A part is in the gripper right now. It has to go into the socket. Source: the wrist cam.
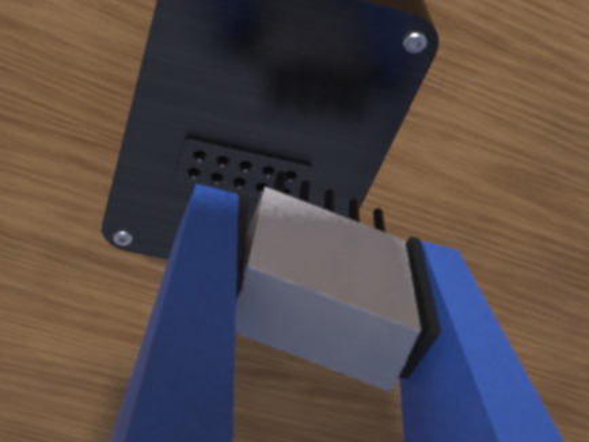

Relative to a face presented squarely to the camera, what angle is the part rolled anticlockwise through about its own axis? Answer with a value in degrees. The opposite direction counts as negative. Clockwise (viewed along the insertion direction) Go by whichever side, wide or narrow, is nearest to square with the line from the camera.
-19
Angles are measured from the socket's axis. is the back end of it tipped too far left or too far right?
left
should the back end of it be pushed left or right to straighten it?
right
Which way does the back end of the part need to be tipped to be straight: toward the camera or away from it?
The back end needs to be tipped away from the camera.
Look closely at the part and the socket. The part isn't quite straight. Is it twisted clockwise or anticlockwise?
clockwise
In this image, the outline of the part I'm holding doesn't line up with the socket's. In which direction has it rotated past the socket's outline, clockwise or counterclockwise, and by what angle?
Clockwise, 3°.
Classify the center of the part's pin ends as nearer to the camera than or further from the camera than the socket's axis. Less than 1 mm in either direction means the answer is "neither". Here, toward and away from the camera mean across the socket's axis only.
Nearer
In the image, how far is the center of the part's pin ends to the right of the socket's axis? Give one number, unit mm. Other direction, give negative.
17.1
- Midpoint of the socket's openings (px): [242, 174]
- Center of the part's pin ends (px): [324, 204]
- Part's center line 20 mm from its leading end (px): [322, 270]
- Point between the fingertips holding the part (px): [318, 238]
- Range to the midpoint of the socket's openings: 14.1 cm
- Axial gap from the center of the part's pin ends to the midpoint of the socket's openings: 12.1 mm
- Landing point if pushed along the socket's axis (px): [321, 160]
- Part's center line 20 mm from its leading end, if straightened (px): [331, 298]
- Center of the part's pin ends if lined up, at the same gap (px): [238, 219]
